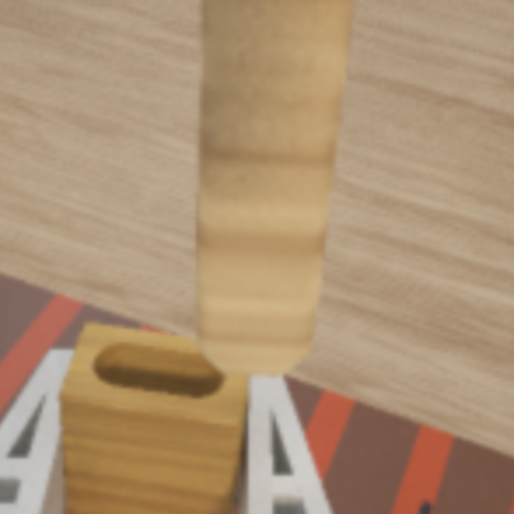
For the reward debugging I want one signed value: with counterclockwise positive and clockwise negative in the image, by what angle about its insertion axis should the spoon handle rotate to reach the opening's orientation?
-5°

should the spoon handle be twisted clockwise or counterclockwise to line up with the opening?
clockwise

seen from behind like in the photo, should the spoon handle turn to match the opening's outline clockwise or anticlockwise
clockwise

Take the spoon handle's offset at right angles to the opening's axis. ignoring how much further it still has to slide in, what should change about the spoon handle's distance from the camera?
make it farther

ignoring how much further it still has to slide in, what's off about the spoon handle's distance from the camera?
it's too close

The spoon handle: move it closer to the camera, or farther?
Farther

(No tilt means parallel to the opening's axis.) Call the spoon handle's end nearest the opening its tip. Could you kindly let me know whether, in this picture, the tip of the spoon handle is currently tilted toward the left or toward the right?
The tip is tilted toward the right.

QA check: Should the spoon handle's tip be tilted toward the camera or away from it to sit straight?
The tip should be tilted 4° away from the camera.

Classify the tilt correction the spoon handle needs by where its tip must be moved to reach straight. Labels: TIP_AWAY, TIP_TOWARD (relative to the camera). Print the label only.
TIP_AWAY

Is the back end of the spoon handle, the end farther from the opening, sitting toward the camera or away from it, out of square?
Away from it

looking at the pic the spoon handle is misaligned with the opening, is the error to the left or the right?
to the right

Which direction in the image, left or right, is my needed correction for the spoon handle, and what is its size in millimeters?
Left, 11 mm

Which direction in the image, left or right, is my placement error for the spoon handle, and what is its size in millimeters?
Right, 11 mm
